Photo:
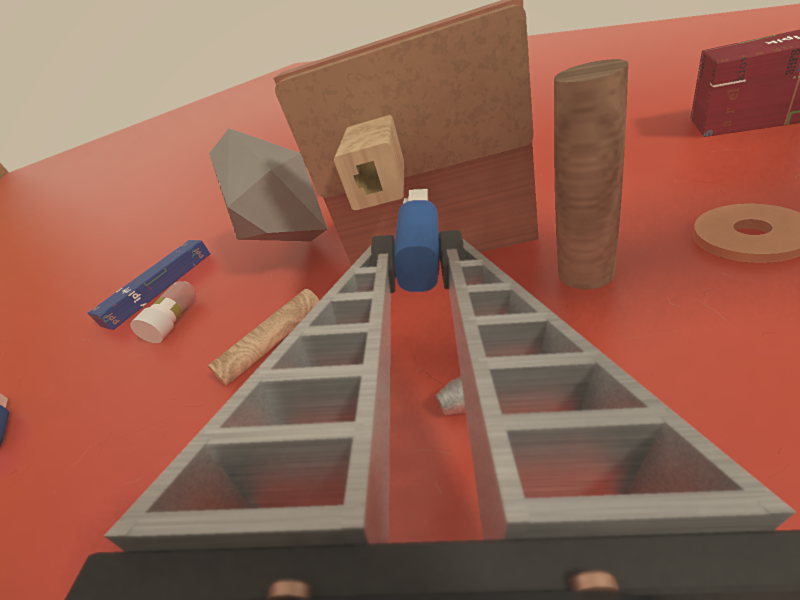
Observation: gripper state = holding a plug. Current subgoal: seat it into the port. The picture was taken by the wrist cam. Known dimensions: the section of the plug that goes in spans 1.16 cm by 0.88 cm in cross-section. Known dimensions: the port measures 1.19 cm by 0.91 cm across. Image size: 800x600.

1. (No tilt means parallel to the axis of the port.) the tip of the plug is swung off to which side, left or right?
right

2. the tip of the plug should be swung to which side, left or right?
left

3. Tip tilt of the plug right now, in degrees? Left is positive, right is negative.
-2°

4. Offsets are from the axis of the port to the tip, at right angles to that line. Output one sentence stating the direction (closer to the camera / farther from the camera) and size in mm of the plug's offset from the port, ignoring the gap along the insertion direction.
The plug is 6 mm farther from the camera.

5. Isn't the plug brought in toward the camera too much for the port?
No

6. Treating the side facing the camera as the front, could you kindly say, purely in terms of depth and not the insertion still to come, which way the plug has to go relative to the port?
Toward the front

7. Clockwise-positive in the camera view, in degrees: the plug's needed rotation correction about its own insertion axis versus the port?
-11°

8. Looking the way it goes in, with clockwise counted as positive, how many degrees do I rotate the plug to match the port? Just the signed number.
-11

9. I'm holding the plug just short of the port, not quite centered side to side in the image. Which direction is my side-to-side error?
Rightward.

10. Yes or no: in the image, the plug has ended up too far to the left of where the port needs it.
No
